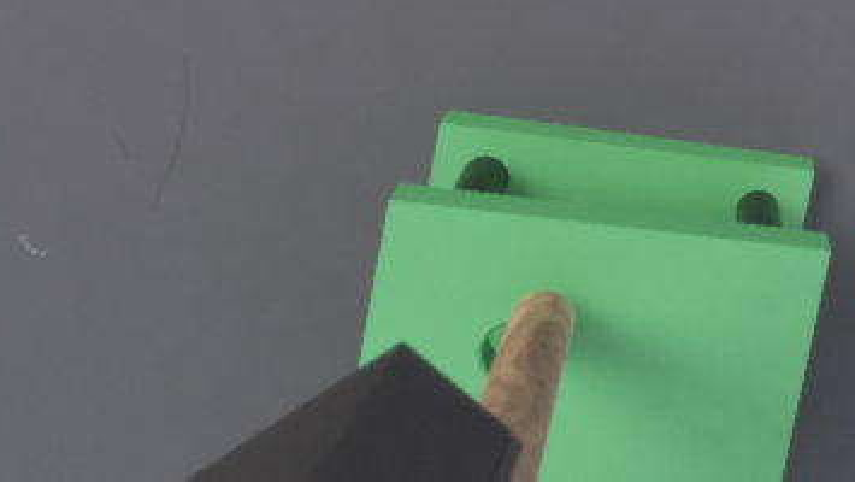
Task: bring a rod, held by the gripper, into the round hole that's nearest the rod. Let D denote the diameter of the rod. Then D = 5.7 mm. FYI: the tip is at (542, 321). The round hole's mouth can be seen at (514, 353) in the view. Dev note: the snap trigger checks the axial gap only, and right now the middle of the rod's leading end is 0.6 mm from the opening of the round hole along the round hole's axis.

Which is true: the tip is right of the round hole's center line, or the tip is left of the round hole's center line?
Right

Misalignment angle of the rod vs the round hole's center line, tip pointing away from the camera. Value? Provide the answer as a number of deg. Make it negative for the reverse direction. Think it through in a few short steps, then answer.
If it were straight, the rod would be seen about 31° from end-on
It's seen about 21° from end-on
Its tail end leans 31 - 21 = 10° toward the camera, so its tip points away from the camera
Answer: 10

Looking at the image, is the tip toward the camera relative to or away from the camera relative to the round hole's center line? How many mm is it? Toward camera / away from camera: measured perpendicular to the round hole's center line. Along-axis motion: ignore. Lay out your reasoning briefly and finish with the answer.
Tip at (542, 321), round hole at (514, 353)
Gap along the axis ≈ 0.6 mm
Pushed straight in, it lands at (543, 317)
Its miss has a component of 40.3 px toward the camera
Scale that way ≈ 10.32 px/mm
Offset = 40.3 / 10.32 = 3.9 mm
Answer: 3.9 mm toward

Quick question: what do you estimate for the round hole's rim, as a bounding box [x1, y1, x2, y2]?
[480, 323, 547, 383]

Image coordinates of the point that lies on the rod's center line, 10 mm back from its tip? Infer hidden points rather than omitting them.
(528, 368)

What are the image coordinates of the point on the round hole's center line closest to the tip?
(513, 357)

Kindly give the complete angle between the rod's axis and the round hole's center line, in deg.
9
